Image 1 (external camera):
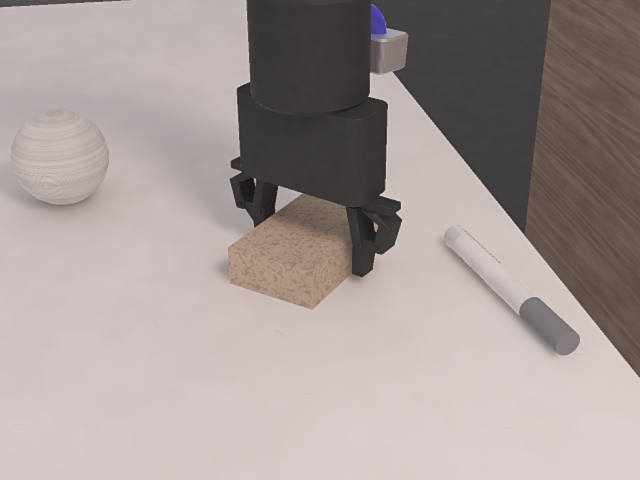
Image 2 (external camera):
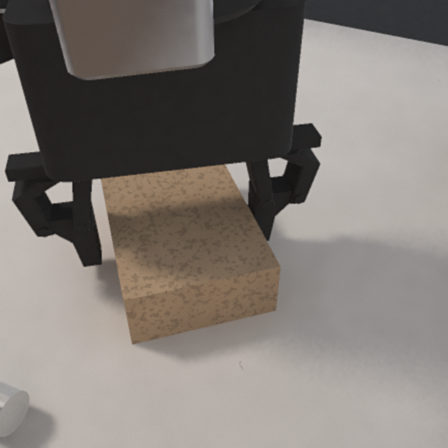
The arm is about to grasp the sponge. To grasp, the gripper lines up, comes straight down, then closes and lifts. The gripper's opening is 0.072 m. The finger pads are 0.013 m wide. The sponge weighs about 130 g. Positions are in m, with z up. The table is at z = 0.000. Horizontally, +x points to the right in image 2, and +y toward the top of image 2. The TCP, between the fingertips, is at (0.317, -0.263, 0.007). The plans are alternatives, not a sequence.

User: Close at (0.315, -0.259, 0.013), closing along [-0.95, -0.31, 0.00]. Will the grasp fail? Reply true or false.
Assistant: false

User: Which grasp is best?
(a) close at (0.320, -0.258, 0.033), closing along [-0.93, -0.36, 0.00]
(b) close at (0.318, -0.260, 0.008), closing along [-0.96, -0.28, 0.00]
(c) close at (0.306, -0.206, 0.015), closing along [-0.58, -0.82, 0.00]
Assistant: (b)

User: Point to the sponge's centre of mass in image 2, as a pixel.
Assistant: (179, 230)

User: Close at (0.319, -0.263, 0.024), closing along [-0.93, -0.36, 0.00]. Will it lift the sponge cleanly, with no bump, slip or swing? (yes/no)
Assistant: yes

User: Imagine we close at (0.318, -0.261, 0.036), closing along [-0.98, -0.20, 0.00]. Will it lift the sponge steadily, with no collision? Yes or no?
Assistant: No

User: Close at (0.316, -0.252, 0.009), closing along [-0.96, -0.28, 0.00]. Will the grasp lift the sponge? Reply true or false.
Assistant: true

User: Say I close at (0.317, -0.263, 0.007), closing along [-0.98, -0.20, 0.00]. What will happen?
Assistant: It's held firmly, and lifts cleanly.

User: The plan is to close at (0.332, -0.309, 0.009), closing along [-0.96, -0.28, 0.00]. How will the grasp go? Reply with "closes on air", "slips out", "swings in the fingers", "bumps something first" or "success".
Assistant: success
